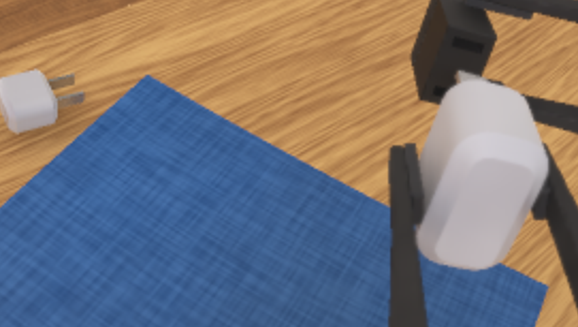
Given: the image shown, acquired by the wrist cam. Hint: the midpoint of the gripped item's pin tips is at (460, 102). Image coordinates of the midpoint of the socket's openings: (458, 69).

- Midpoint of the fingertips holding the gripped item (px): (466, 155)
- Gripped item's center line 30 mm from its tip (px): (477, 182)
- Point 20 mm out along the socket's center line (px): (472, 115)
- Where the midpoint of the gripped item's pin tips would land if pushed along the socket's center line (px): (450, 70)
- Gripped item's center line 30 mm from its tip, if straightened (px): (484, 186)
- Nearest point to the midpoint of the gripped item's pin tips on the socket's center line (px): (468, 101)
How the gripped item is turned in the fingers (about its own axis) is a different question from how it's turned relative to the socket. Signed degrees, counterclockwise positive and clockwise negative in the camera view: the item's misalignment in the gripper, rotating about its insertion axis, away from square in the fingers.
-16.8°
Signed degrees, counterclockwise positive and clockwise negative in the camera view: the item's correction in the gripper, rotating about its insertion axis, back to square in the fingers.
16.8°
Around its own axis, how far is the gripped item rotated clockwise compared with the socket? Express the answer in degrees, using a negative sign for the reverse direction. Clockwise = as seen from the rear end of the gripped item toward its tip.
0.0
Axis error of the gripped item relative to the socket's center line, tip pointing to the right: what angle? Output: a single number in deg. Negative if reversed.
+2.0
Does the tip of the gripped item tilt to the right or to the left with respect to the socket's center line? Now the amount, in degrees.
Right, 2.0 deg
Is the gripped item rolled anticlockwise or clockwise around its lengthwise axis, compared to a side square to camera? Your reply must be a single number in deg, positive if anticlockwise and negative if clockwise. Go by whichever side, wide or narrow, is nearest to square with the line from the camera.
-30.9
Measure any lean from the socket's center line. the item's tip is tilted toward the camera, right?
no
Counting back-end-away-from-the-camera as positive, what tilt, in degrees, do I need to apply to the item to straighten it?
2.2 degrees
